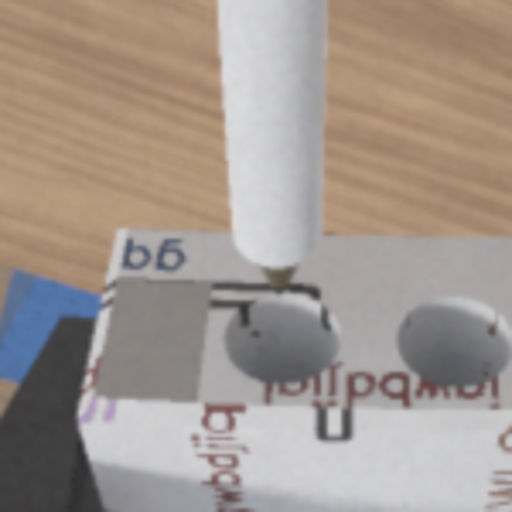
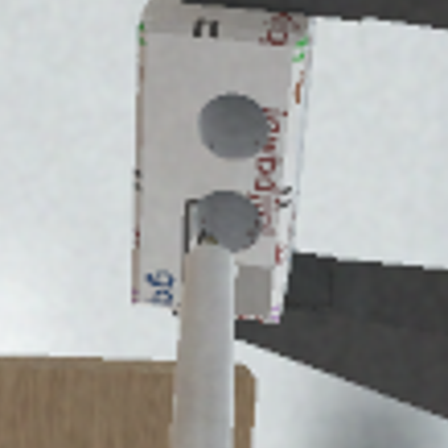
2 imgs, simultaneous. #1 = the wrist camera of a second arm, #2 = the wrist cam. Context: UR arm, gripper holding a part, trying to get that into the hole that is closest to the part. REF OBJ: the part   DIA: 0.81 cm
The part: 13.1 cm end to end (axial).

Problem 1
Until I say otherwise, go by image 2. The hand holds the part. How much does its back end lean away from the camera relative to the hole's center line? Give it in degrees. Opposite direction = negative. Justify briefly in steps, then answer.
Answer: Leading end at (210, 235)
50 mm back along its center line: (202, 420)
If it were straight, that would be at (156, 423)
The difference has a component of 13.6 px closer to the camera
At about 5.98 px/mm, that's 13.6 / 5.98 = 2.3 mm
Its back end leans asin(2.3 / 50) = 3° that way, so its leading end points farther from the camera
Answer: -3
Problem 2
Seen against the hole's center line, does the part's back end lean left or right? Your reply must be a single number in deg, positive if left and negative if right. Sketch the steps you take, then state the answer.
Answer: Leading end at (210, 235)
50 mm back along its center line: (202, 420)
If it were straight, that would be at (156, 423)
The difference has a component of 43.7 px right
At about 7.57 px/mm, that's 43.7 / 7.57 = 5.8 mm
Its back end leans asin(5.8 / 50) = 7° that way, so its leading end points left
Answer: -7
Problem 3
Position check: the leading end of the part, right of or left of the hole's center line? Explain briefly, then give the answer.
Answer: Leading end at (210, 235), hole at (227, 221)
Gap along the axis ≈ 4.6 mm
Pushed straight in, it lands at (214, 221)
Its miss has a component of 12.0 px left
Scale that way ≈ 6.12 px/mm
Offset = 12.0 / 6.12 = 2.0 mm
Answer: Left
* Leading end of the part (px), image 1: (279, 291)
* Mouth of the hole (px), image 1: (282, 337)
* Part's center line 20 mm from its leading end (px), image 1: (275, 158)
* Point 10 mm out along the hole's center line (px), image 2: (218, 252)
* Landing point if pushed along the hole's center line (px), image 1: (280, 321)
